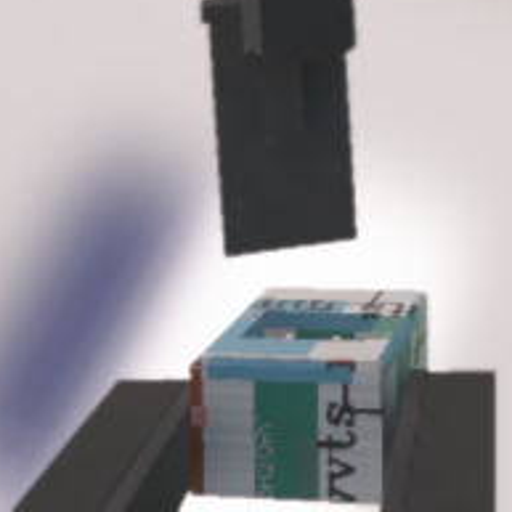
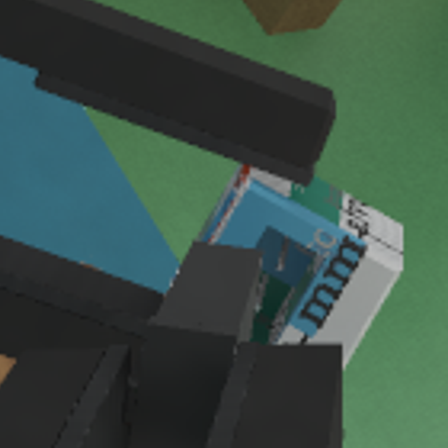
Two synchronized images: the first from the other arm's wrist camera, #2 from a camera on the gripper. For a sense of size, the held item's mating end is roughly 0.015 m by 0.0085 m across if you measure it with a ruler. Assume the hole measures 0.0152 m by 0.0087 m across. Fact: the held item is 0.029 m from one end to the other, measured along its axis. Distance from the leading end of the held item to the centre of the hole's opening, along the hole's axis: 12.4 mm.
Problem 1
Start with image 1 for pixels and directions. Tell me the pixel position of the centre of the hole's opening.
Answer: (312, 325)

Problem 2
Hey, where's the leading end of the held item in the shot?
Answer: (290, 238)

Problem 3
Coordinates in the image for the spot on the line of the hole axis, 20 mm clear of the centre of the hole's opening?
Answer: (309, 162)

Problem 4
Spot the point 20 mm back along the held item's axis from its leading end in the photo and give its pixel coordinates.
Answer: (279, 69)

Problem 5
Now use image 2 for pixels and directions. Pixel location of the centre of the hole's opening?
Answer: (267, 292)

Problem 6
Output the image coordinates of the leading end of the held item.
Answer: (219, 306)

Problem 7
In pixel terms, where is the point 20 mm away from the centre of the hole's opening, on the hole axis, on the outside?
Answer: (250, 362)

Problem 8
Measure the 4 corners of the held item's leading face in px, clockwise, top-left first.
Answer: (193, 239), (264, 249), (245, 373), (174, 363)

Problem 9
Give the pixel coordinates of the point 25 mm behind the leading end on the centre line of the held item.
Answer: (185, 396)

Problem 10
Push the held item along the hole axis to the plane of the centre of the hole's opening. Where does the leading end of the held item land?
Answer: (232, 266)

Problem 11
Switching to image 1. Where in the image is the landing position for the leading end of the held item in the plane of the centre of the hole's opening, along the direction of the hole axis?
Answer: (292, 343)

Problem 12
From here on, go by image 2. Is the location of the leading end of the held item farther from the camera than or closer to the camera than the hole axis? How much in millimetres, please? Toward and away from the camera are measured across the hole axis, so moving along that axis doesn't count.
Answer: closer, 2 mm

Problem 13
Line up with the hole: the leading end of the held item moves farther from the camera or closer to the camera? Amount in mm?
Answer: farther, 2 mm

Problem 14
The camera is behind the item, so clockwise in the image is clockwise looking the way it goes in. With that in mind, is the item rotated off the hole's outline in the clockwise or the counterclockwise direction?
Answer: It's rotated off in the counterclockwise direction.

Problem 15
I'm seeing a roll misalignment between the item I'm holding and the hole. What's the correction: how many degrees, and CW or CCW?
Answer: 22° CW

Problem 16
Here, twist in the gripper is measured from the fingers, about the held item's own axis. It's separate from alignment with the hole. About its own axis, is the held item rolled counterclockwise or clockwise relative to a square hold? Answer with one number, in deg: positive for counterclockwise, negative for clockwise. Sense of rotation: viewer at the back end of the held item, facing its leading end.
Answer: -10

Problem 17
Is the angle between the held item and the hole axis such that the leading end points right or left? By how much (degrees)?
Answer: right, 1°
